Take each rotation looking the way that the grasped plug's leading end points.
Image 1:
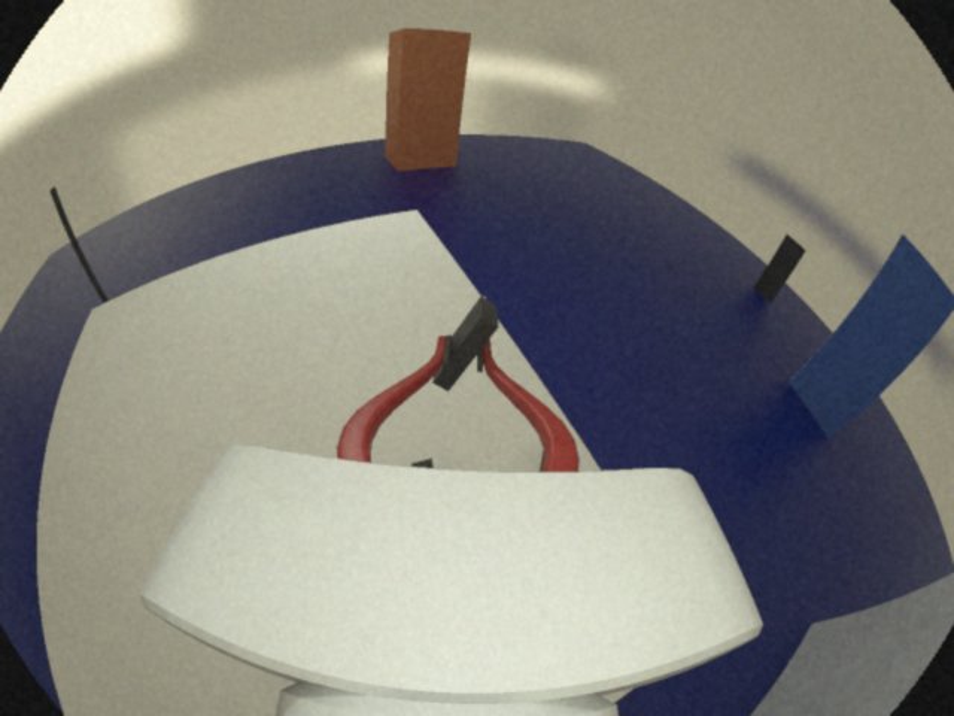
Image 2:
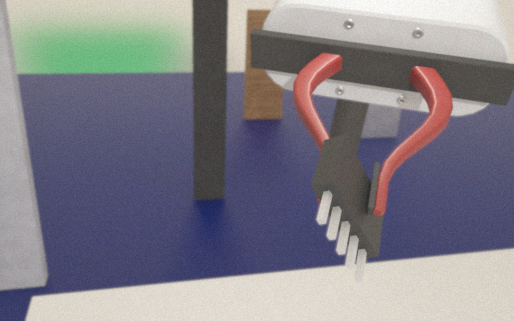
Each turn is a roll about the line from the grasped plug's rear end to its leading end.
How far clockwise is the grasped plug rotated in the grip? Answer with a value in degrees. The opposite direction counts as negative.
30
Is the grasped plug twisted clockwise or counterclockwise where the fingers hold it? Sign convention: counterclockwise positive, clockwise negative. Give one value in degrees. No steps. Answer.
-30
